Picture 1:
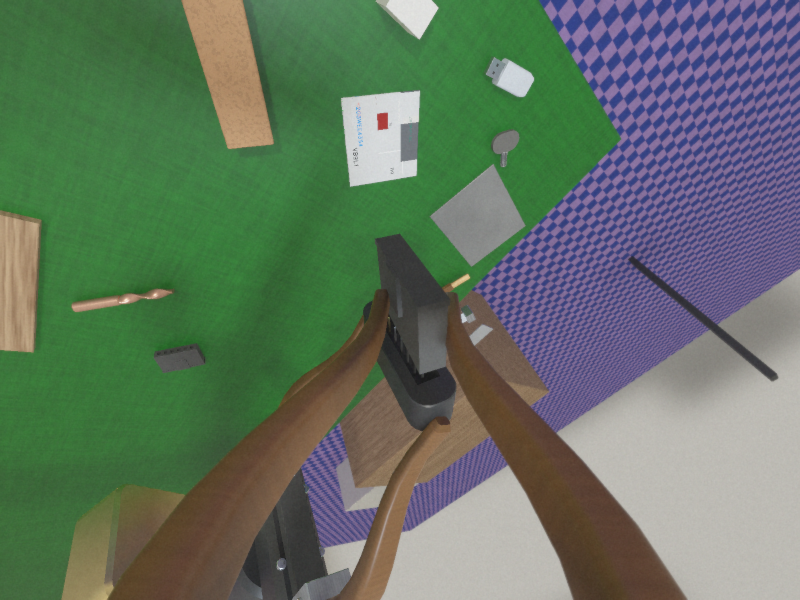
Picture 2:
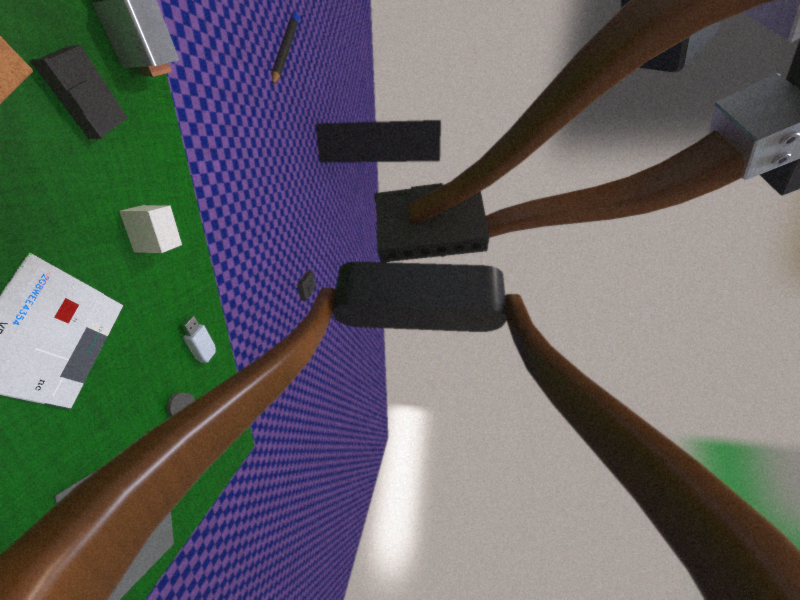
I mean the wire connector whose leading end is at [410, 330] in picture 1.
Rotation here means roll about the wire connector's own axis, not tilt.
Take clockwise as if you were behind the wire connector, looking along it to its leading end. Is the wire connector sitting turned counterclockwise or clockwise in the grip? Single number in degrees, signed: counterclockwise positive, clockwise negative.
+22

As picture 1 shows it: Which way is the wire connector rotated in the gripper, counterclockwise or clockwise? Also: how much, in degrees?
22 degrees counterclockwise

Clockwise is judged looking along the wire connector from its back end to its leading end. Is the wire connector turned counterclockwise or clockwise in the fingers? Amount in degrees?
22 degrees counterclockwise

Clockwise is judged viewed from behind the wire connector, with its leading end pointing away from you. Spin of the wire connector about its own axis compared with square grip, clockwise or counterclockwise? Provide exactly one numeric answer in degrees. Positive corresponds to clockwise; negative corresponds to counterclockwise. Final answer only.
-22
